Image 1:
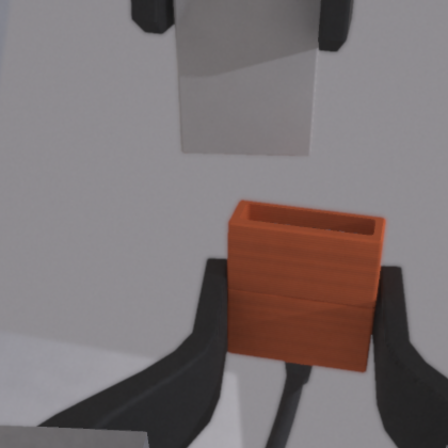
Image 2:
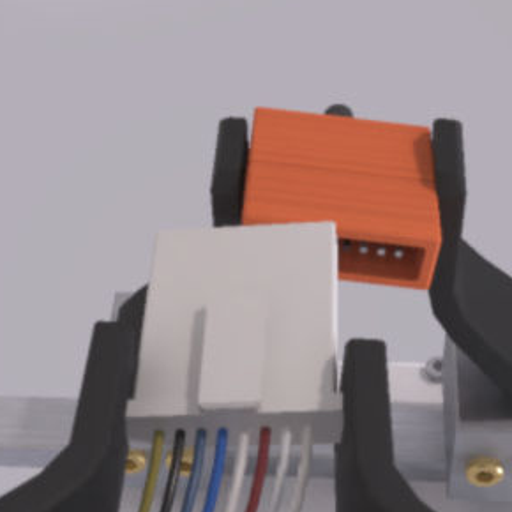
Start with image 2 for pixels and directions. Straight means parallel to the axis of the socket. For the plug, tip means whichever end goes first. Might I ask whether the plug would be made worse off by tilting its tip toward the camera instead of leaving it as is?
Yes
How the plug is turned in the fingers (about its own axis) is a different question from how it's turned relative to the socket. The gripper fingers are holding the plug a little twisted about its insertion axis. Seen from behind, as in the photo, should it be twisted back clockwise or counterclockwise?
Clockwise
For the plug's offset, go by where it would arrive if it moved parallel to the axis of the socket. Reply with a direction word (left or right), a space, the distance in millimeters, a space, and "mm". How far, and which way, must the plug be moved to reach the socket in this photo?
right 10.1 mm
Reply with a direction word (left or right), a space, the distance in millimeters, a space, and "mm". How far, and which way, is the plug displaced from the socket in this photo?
left 10.1 mm
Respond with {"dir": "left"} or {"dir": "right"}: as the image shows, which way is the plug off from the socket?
{"dir": "left"}
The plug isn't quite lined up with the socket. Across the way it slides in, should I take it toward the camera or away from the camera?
away
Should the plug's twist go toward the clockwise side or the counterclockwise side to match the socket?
clockwise
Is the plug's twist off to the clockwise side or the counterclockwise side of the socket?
counterclockwise
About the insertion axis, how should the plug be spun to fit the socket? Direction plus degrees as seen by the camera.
CW 12°
